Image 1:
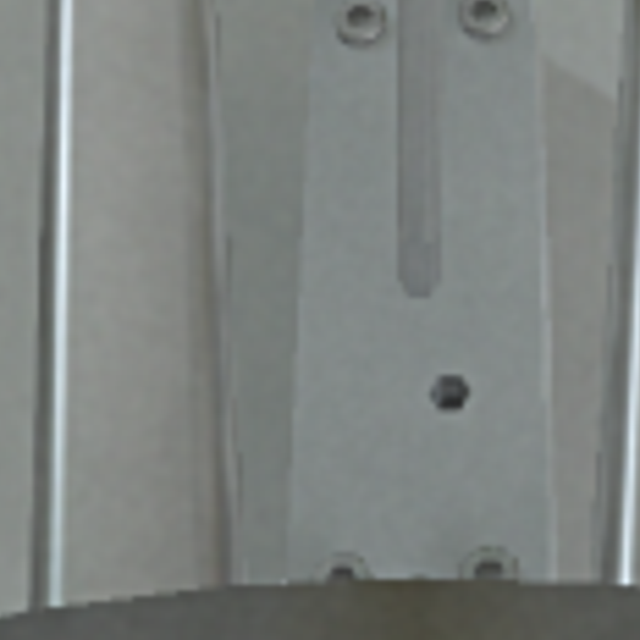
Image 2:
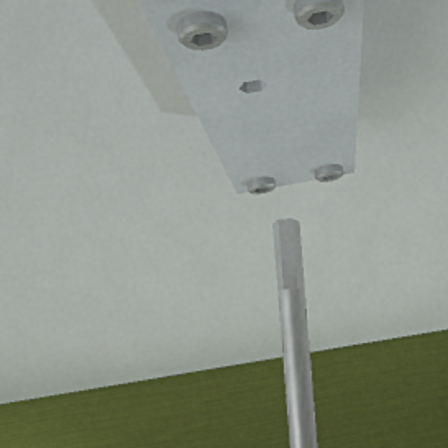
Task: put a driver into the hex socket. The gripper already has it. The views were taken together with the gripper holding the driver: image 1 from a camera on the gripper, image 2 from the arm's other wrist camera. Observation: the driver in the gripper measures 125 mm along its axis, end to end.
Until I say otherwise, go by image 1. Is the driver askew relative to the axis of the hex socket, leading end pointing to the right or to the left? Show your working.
Leading end at (419, 282)
30 mm back along its center line: (420, 101)
If it were straight, that would be at (383, 104)
The difference has a component of 36.3 px to the right
At about 11.73 px/mm, that's 36.3 / 11.73 = 3.1 mm
Its back end leans asin(3.1 / 30) = 6° that way, so its leading end points to the left
Answer: Left
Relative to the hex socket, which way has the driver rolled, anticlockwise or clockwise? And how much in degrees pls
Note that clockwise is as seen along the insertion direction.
Unclear from this view: somewhere between 18° clockwise and 11° anticlockwise. I'd look again from closer, or from another side.
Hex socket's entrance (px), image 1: (450, 392)
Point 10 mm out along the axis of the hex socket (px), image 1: (440, 343)
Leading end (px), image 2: (285, 221)
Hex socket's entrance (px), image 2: (253, 86)
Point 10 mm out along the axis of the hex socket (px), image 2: (265, 155)
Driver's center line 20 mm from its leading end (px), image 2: (296, 360)
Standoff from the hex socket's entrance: 19.3 mm
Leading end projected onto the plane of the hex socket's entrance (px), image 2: (261, 89)
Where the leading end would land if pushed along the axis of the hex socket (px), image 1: (439, 380)
